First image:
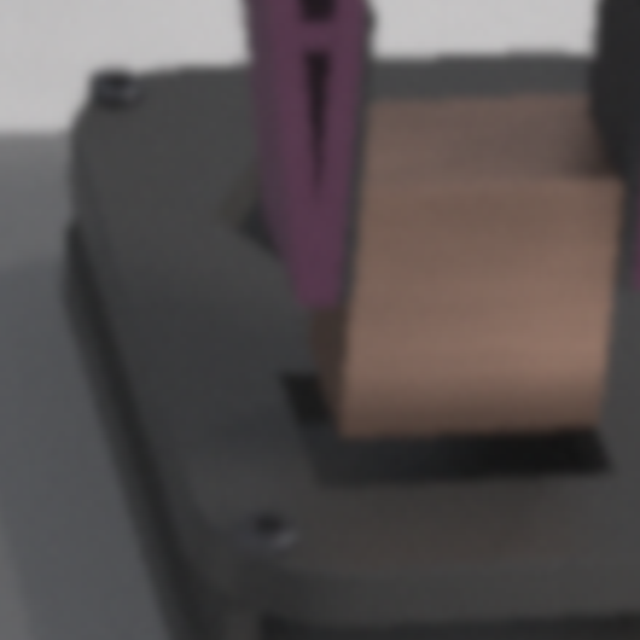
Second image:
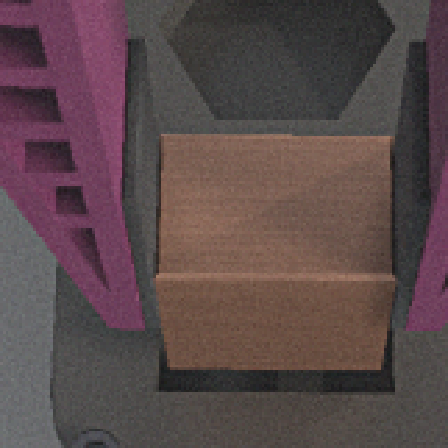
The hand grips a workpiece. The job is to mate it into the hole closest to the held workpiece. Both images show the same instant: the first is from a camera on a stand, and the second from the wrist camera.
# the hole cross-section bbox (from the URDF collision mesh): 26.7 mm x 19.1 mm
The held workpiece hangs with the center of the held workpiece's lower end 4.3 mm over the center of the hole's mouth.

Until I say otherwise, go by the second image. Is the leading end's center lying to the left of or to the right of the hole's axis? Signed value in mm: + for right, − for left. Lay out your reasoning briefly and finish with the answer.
Leading end at [275, 306], hole at [275, 313]
Gap along the axis ≈ 4.3 mm
Pushed straight in, it lands at [275, 320]
Its miss has a component of 0.2 px right
Scale that way ≈ 8.86 px/mm
Offset = 0.2 / 8.86 = 0.0 mm
=> 0.0

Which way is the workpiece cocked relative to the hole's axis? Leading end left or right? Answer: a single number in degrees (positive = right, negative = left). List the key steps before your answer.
Leading end at [275, 306]
20 mm back along its center line: [275, 228]
If it were straight, that would be at [275, 228]
The difference has a component of 0.0 px left
At about 10.1 px/mm, that's 0.0 / 10.1 = 0.0 mm
Its back end leans asin(0.0 / 20) = 0° that way
=> 0

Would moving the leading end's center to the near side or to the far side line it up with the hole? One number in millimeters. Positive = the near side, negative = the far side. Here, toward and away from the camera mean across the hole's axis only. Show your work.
The second image: leading end at [275, 306], hole at [275, 313]
The first image: leading end at [451, 388], hole at [445, 423]
Let g be the gap along the axis, d the offset away from the second image's camera, and s the offset to the right in the second image
s ≈ 0.0 mm
In the second image it looks 0.8 mm out along the axis: 0.38 g + 0.93 d = 0.8
In the first image it looks 3.2 mm out along the axis: 0.84 g + 0.52 d + 0.14 s = 3.2
Solving: g = 4.4 mm, d = -0.9 mm
=> -0.9
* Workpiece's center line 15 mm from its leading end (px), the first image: [464, 243]
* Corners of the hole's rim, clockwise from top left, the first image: [277, 373], [569, 359], [616, 474], [318, 489]
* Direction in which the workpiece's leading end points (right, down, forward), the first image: [-0.03, 0.85, 0.53]
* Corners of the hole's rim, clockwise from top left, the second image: [158, 235], [392, 236], [394, 393], [154, 391]
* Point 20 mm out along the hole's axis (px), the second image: [275, 238]
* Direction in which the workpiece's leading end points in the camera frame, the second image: [-0.01, 0.30, 0.95]
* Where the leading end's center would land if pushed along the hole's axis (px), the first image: [447, 429]

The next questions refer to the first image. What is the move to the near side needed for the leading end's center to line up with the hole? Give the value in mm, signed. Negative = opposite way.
-0.9

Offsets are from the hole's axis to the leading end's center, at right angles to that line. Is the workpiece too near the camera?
Yes
